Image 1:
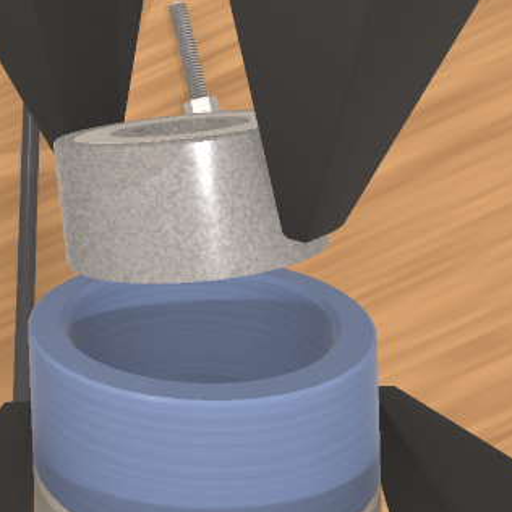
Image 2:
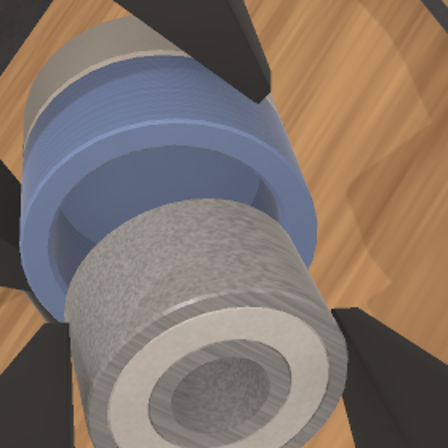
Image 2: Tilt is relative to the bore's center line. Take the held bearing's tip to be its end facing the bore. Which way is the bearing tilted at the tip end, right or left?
Left
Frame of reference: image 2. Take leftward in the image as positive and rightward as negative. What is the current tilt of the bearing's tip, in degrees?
8°
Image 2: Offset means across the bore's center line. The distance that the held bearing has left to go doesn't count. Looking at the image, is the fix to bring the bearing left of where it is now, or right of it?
The fix is to bring it left.
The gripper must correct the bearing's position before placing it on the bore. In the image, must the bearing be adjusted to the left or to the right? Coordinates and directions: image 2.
To the left
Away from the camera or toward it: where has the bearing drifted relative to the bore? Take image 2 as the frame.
Away from it
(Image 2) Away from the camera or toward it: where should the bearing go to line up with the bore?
Toward it
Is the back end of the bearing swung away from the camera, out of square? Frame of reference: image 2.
Yes
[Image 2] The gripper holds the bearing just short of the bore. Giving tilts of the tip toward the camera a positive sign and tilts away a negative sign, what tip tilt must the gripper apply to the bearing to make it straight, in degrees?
-2°
